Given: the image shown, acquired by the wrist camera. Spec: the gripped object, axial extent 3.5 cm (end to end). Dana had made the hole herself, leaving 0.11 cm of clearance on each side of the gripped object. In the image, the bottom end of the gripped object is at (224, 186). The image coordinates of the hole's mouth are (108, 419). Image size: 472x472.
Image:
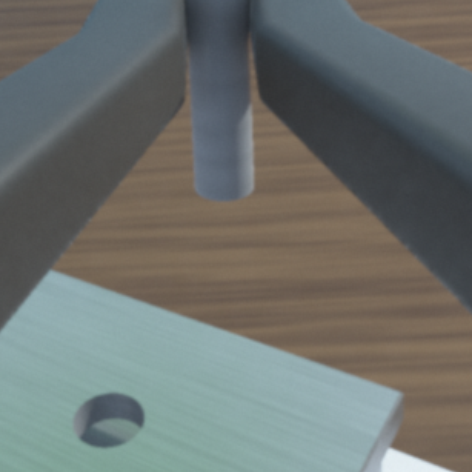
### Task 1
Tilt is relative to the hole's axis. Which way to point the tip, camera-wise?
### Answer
Away from the camera.
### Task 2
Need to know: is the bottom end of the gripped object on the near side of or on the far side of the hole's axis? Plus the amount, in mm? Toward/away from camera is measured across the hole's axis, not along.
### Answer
3.7 mm to the far side
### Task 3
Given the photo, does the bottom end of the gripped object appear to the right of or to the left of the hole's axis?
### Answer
right
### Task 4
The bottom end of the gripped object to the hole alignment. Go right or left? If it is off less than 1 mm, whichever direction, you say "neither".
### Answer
left
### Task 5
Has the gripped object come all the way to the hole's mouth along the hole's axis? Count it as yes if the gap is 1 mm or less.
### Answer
no
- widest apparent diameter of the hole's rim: 73 px
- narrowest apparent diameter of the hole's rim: 54 px
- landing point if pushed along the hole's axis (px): (236, 388)
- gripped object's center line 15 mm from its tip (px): (220, 81)
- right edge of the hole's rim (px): (144, 416)
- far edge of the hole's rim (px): (108, 393)
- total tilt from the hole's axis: 2°
